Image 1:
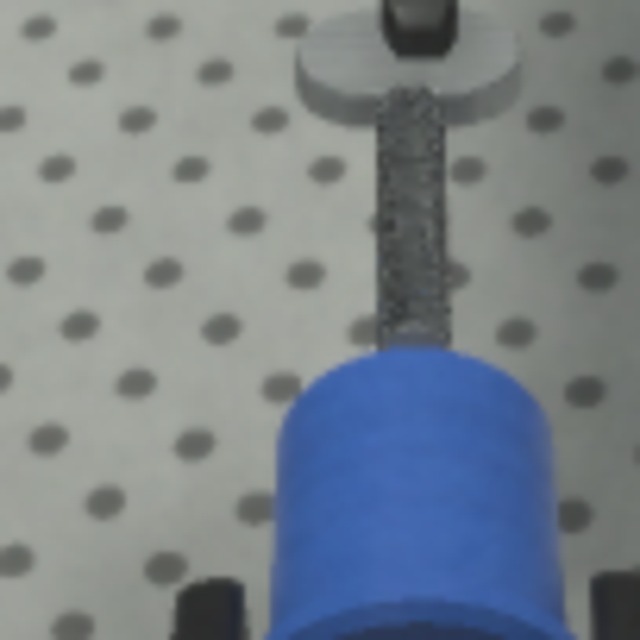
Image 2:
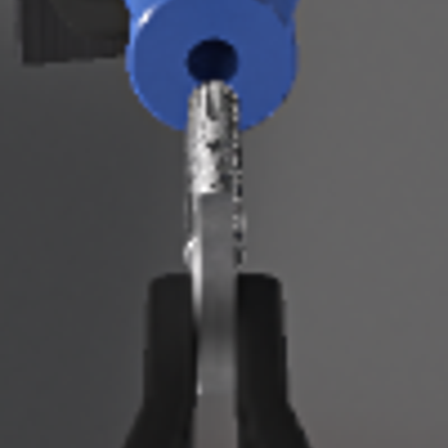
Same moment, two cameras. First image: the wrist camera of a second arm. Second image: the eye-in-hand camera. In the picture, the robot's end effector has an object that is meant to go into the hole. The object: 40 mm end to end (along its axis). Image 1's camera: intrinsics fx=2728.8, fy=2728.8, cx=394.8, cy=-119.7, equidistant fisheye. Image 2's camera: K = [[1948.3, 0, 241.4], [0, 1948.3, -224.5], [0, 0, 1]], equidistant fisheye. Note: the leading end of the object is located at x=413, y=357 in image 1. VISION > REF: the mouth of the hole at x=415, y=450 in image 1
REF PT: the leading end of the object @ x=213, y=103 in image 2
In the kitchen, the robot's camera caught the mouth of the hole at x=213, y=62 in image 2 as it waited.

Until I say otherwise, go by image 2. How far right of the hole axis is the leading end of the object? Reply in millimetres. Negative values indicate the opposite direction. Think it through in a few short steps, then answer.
Tip at x=213, y=103, hole at x=213, y=62
Gap along the axis ≈ 9.0 mm
Pushed straight in, it lands at x=213, y=62
Its miss has a component of 0.0 px right
Scale that way ≈ 10.07 px/mm
Offset = 0.0 / 10.07 = 0.0 mm
Final answer: 0.0

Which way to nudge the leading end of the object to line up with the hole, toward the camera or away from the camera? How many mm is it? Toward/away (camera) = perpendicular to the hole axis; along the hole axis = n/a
0.0 mm
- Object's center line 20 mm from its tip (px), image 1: x=410, y=174
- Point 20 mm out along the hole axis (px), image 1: x=412, y=252
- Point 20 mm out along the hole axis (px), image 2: x=213, y=159
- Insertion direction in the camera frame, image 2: [-0.02, -0.30, 0.95]
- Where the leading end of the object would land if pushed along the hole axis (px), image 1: x=415, y=450
